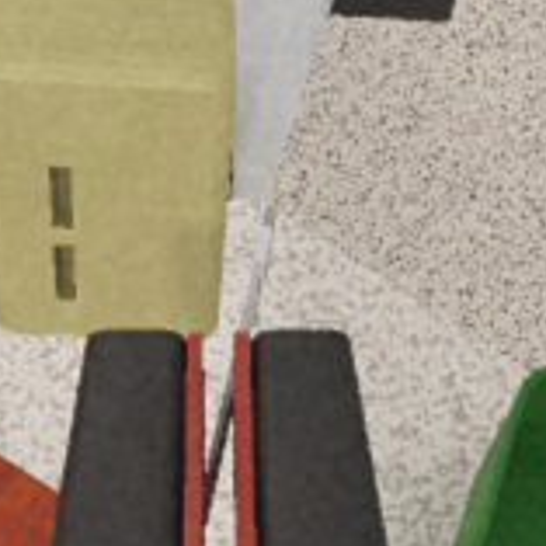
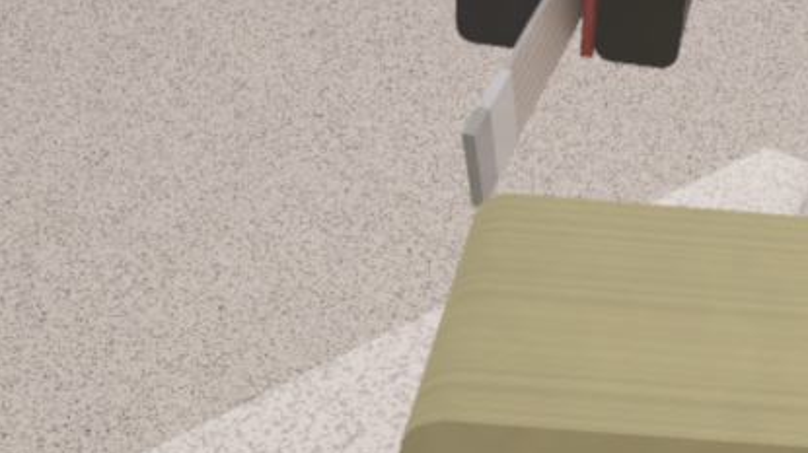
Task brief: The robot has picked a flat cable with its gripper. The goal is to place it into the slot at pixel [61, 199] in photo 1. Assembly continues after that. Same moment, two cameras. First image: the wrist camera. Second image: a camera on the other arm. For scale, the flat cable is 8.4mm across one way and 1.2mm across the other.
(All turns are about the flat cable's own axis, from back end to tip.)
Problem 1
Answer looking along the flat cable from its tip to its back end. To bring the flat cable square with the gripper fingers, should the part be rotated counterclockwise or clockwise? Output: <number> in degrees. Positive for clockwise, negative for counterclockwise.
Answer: 5
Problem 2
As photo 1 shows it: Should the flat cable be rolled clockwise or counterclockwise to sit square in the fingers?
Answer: Counterclockwise
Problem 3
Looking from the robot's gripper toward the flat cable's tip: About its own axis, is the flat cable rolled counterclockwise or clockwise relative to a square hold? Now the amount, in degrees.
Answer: 5° clockwise
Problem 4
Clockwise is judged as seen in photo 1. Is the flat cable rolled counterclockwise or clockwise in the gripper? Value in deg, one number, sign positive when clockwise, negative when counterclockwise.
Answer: 5
